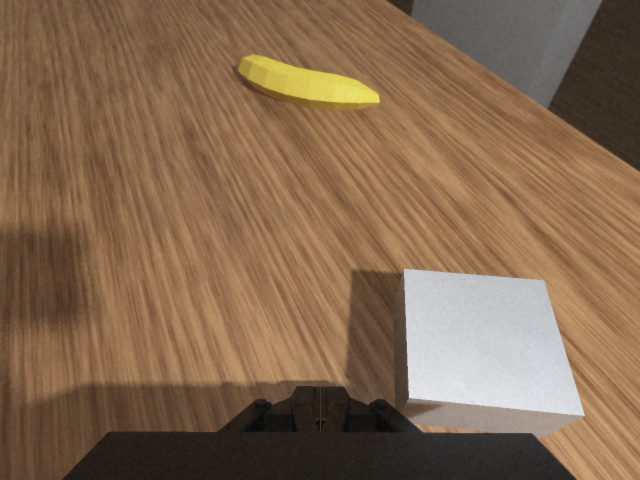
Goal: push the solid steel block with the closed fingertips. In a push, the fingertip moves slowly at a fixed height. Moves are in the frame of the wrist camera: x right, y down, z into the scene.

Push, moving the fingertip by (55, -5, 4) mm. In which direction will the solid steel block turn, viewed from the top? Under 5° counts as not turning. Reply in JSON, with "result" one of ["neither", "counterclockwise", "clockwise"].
{"result": "counterclockwise"}

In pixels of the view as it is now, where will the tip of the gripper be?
(445, 383)

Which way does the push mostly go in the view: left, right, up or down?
right

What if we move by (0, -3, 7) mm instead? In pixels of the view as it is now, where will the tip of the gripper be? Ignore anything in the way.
(320, 385)
